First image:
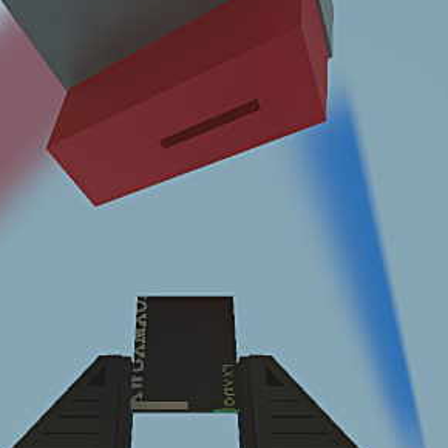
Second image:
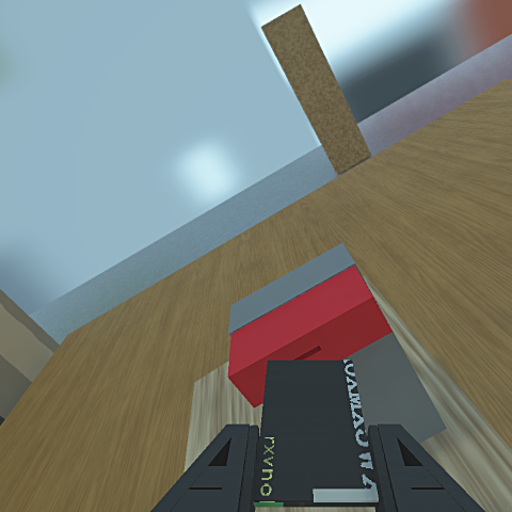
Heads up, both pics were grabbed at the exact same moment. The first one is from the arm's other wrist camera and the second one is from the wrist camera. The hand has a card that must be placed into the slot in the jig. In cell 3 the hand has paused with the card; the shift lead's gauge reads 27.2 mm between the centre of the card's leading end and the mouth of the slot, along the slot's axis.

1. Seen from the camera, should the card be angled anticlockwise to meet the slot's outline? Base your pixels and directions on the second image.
Yes
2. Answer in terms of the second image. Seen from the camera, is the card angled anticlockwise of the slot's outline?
No
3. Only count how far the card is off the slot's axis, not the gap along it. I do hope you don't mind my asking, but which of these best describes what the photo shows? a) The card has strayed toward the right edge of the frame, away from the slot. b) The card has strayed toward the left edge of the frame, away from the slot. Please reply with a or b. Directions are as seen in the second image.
a
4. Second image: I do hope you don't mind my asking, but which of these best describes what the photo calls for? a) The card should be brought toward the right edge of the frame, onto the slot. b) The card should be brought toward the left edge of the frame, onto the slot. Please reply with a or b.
b
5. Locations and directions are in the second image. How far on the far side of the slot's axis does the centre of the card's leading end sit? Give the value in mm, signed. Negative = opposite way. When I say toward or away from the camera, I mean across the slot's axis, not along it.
-26
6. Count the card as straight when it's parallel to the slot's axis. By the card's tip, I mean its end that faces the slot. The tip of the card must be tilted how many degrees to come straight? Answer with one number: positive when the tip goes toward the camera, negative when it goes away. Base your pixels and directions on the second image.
-3.0°
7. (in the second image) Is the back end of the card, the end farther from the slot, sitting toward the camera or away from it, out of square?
Away from it
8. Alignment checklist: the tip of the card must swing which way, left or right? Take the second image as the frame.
left
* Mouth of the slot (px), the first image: (207, 125)
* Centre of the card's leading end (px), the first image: (185, 298)
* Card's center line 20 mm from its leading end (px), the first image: (185, 365)
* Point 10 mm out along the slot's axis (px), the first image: (202, 156)
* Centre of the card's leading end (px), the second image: (309, 362)
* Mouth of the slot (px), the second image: (293, 362)
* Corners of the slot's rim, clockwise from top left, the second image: (264, 375), (319, 345), (322, 349), (267, 379)
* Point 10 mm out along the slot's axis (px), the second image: (296, 384)
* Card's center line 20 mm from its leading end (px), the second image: (313, 437)
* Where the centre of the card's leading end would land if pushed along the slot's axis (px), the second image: (296, 303)
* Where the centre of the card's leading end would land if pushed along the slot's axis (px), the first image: (198, 217)
